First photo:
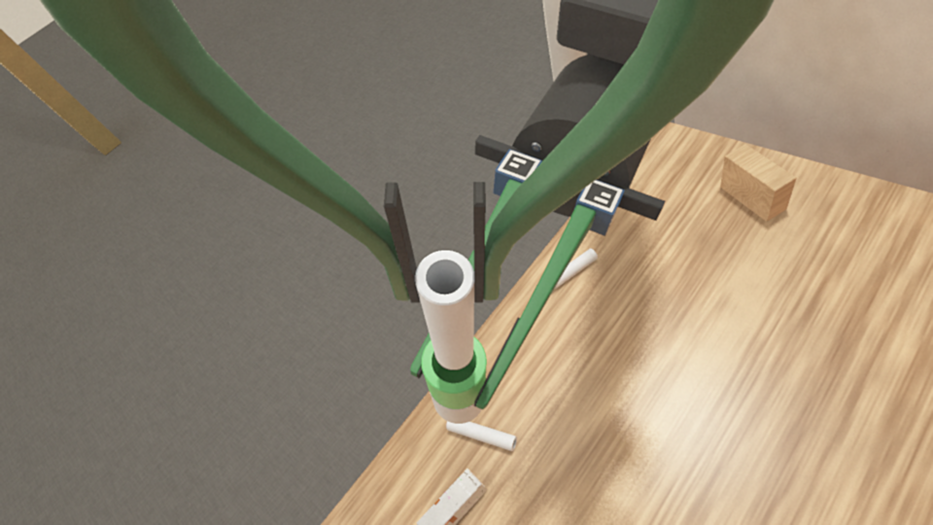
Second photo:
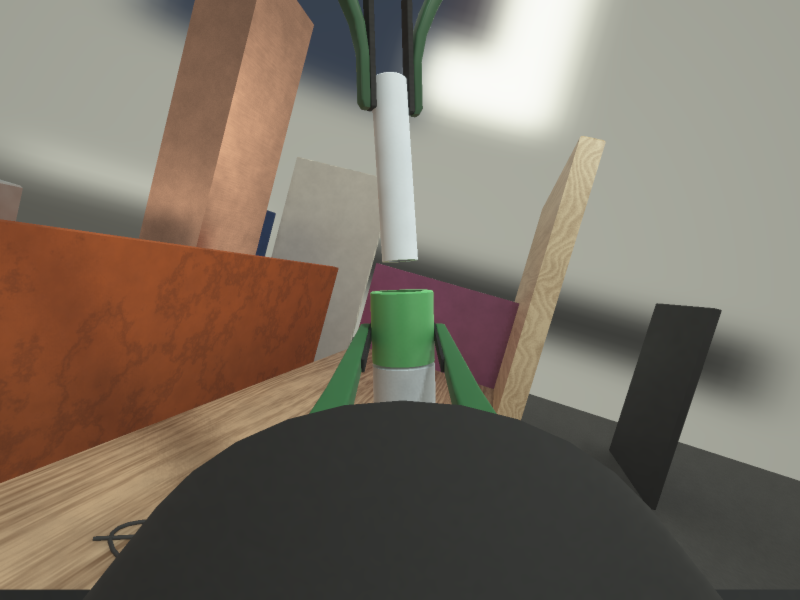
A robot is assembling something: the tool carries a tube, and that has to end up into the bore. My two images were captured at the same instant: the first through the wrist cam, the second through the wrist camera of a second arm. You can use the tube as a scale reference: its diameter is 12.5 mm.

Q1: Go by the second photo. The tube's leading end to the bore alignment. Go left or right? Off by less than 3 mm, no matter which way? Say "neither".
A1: neither
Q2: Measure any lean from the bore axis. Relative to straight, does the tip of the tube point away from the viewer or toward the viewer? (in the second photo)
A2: toward
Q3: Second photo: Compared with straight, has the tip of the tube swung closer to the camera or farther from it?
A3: closer
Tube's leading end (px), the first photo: (454, 350)
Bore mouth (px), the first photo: (454, 360)
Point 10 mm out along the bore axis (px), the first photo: (452, 351)
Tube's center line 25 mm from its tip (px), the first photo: (451, 328)
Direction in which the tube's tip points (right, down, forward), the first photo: [0.01, 0.40, 0.92]
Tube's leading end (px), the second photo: (400, 260)
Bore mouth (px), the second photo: (401, 291)
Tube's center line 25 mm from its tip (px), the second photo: (395, 189)
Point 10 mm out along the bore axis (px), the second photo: (400, 262)
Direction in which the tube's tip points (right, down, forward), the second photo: [0.06, 1.00, 0.01]
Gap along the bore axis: 11 mm
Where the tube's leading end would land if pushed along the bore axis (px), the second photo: (400, 291)
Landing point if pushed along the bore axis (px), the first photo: (455, 359)
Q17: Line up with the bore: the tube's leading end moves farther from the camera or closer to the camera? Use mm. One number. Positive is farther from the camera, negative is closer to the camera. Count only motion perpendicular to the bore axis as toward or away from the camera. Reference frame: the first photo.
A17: 0
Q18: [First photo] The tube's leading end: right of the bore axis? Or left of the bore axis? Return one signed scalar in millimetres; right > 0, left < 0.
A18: 0
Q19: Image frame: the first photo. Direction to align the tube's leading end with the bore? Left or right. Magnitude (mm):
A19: 0 mm
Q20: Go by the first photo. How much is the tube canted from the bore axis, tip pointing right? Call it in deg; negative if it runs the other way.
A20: 0
